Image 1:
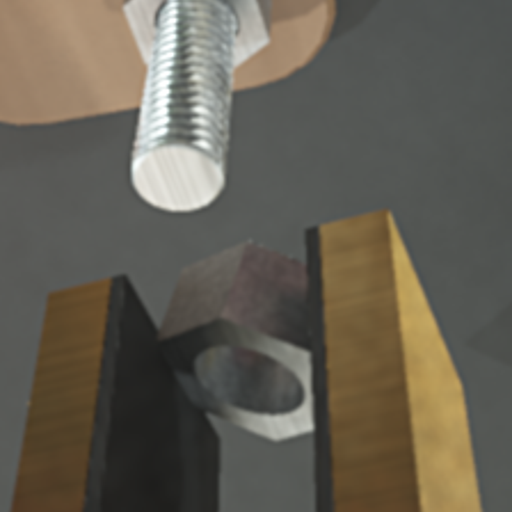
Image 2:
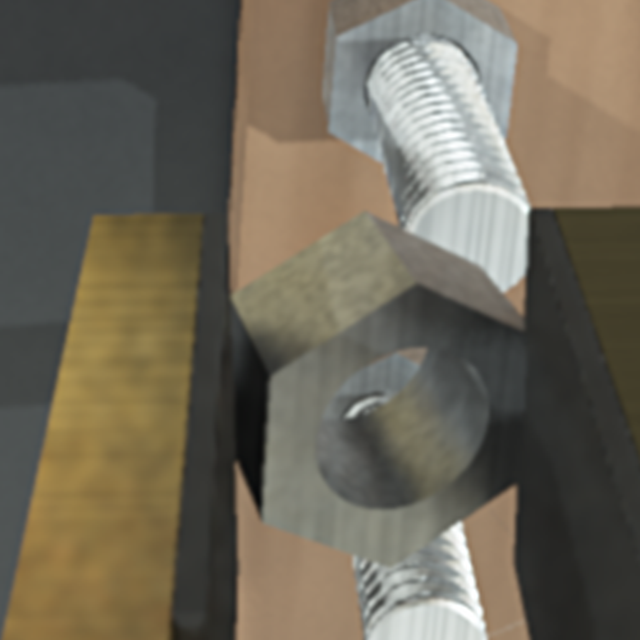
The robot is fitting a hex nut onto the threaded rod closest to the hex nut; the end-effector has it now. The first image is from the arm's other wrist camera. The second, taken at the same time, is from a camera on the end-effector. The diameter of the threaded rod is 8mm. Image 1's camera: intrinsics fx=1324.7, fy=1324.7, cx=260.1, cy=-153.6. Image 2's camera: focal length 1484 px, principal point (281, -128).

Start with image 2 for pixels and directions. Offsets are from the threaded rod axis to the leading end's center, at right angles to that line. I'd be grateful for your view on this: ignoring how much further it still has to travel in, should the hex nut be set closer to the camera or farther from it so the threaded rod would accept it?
farther

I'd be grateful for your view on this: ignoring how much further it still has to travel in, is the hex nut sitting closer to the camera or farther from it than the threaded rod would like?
closer

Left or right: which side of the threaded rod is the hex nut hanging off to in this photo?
left

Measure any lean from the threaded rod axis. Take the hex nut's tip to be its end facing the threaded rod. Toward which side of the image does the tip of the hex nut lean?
Left

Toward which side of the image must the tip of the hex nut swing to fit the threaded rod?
Right
